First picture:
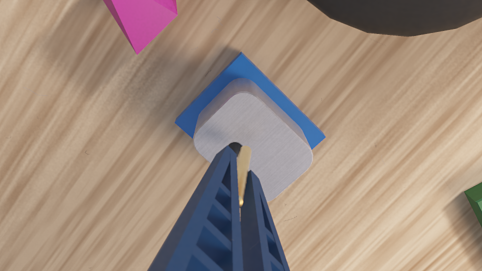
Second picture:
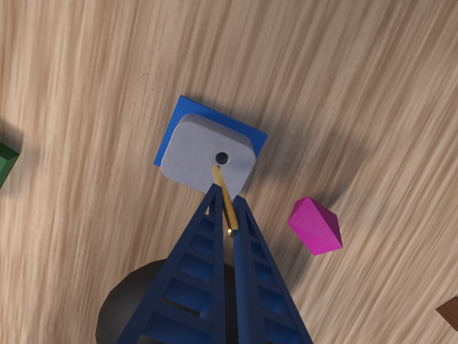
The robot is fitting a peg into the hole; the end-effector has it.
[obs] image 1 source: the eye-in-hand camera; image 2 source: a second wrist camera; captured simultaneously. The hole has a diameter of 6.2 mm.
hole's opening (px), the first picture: (234, 150)
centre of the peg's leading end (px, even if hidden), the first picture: (245, 151)
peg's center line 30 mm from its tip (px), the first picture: (239, 177)
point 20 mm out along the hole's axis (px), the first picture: (235, 173)
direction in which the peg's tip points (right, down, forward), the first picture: [0.07, -0.22, 0.97]
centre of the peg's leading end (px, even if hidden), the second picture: (216, 168)
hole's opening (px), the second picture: (222, 158)
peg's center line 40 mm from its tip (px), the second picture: (229, 216)
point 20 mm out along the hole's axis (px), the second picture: (222, 173)
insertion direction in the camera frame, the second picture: [-0.02, -0.35, 0.94]
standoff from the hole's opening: 5.6 mm
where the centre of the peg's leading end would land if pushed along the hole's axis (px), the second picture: (216, 164)
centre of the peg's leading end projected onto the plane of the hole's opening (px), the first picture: (245, 145)

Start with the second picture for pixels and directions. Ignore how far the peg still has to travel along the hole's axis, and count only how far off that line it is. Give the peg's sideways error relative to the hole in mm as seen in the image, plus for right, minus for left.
-2.9 mm

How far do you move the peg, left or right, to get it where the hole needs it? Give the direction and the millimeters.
2.9 mm right

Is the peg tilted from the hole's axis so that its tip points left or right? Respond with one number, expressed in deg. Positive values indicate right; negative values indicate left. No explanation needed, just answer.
-8

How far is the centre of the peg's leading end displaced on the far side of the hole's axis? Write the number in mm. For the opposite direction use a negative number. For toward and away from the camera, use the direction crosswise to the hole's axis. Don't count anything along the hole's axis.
3.1

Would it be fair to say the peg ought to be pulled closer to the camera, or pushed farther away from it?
pulled

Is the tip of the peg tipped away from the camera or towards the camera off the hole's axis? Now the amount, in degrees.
towards, 5°

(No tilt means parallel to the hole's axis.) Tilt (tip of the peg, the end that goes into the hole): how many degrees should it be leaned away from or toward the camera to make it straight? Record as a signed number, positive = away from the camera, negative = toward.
5°
